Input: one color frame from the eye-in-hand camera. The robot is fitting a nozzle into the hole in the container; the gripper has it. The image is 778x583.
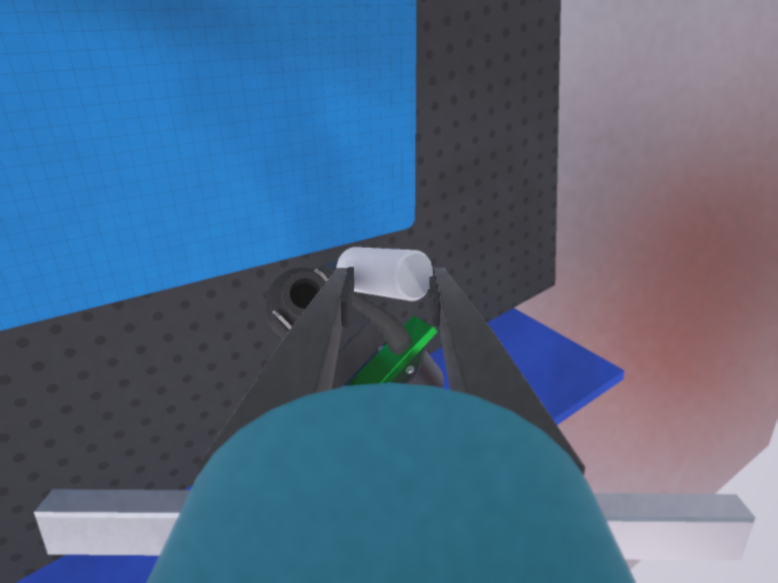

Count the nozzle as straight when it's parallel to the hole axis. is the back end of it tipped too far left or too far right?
right

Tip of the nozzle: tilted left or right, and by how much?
Left by 27°

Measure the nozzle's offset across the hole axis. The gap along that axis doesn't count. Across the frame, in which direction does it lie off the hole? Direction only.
right

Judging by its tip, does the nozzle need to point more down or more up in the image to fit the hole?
down

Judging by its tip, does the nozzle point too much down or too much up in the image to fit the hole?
up

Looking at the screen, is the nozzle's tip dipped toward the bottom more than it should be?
No

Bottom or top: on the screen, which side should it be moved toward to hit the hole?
bottom
